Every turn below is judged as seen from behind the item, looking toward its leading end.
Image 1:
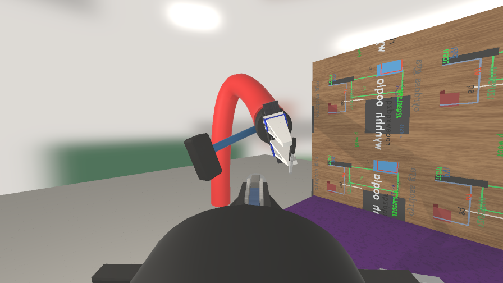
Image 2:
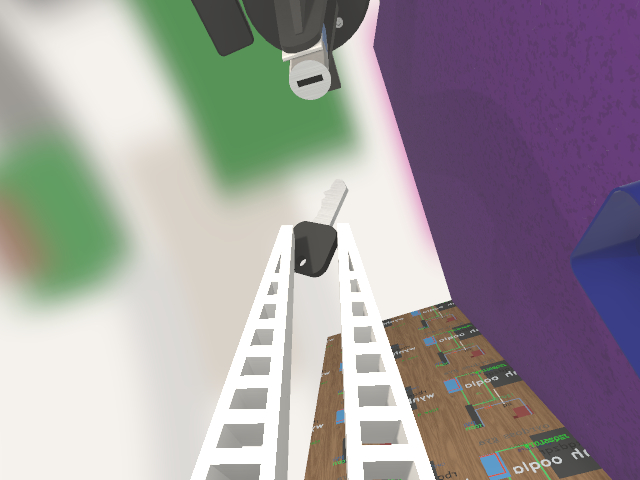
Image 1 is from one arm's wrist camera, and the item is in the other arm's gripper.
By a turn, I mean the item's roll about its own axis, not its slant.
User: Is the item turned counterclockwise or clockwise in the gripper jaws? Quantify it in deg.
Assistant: 26 degrees counterclockwise
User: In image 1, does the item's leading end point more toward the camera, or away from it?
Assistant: toward
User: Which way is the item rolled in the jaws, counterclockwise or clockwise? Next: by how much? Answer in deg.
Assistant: 26 degrees counterclockwise
